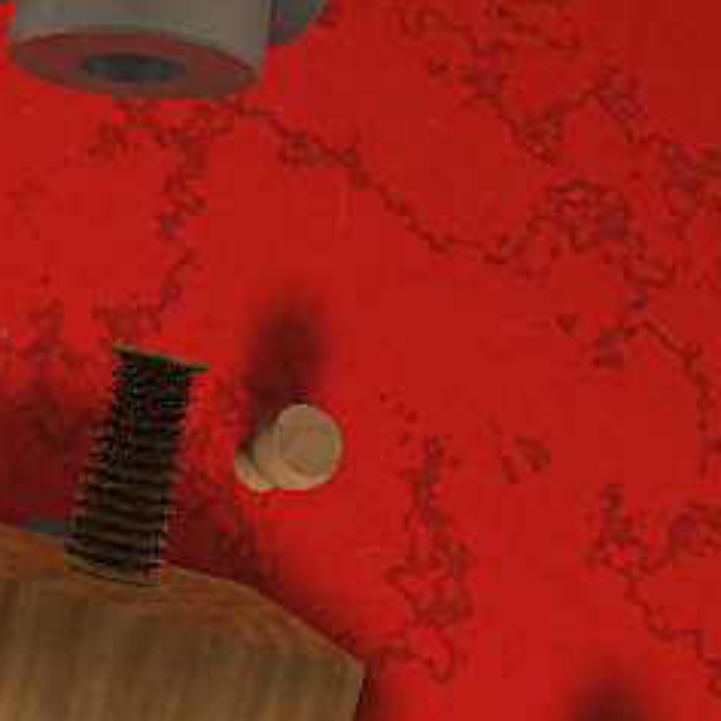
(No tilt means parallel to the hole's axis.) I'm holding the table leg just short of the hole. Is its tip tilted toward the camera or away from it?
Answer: Toward the camera.
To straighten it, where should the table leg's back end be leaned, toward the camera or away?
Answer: It should be leaned toward the camera.
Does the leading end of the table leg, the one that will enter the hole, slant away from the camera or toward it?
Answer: toward
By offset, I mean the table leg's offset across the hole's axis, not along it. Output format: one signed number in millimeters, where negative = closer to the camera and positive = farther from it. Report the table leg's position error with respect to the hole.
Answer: 2
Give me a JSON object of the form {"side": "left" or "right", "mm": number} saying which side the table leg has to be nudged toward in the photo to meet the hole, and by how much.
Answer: {"side": "left", "mm": 5}
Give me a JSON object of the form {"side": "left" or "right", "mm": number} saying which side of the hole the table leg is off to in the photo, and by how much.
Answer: {"side": "right", "mm": 5}
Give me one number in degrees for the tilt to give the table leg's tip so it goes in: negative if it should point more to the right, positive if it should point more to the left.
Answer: +6.3°
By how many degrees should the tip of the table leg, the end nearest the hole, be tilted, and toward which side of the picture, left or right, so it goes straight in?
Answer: 6.3° to the left
